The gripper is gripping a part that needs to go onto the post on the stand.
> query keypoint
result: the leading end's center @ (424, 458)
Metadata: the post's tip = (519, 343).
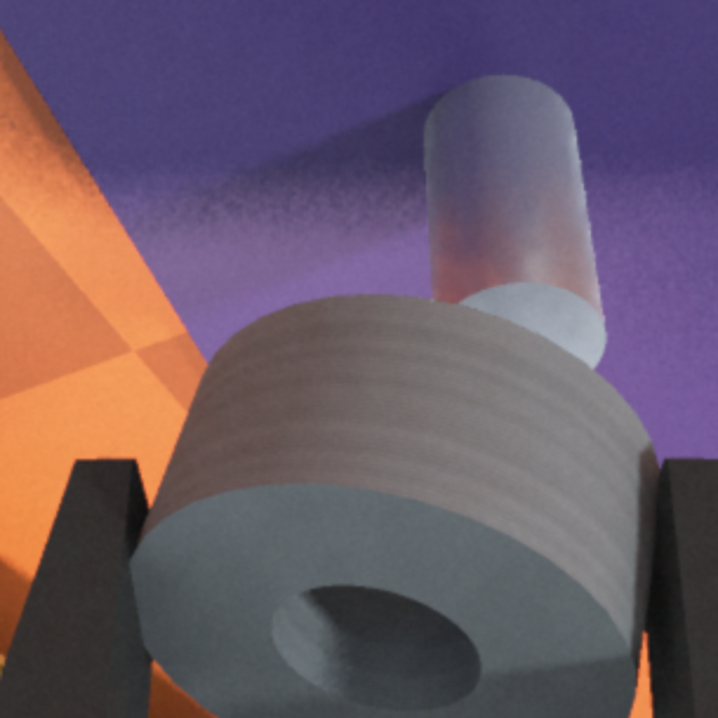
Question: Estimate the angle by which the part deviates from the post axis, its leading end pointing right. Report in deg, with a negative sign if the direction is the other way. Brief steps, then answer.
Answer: Leading end at (424, 458)
10 mm back along its center line: (397, 562)
If it were straight, that would be at (428, 563)
The difference has a component of 30.7 px left
At about 13.42 px/mm, that's 30.7 / 13.42 = 2.3 mm
Its tail end leans asin(2.3 / 10) = 13° that way, so its leading end points right
Final answer: 13
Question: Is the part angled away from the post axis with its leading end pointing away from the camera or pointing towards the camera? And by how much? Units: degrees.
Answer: 0°
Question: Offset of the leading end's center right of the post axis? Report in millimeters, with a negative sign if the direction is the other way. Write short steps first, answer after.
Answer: Leading end at (424, 458), post at (519, 343)
Gap along the axis ≈ 14.8 mm
Pushed straight on, it lands at (418, 322)
Its miss has a component of 99.6 px left
Scale that way ≈ 11.69 px/mm
Offset = 99.6 / 11.69 = 8.5 mm
Final answer: -8.5
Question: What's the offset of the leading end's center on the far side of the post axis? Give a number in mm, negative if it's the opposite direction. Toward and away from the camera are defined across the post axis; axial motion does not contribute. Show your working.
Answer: Leading end at (424, 458), post at (519, 343)
Gap along the axis ≈ 14.8 mm
Pushed straight on, it lands at (418, 322)
Its miss has a component of 27.5 px towards the camera
Scale that way ≈ 8.08 px/mm
Offset = 27.5 / 8.08 = 3.4 mm
Final answer: -3.4
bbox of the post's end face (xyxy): [434, 282, 605, 400]
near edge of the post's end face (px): (517, 282)
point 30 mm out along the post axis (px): (549, 642)
